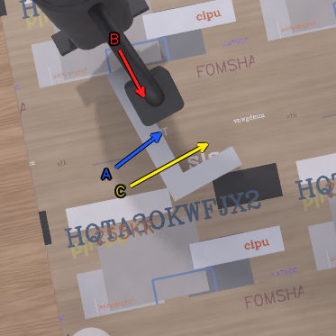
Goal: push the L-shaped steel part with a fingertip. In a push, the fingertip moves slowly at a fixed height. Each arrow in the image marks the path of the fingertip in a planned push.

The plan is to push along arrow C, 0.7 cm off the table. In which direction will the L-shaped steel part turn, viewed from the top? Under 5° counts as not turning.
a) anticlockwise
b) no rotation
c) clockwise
a
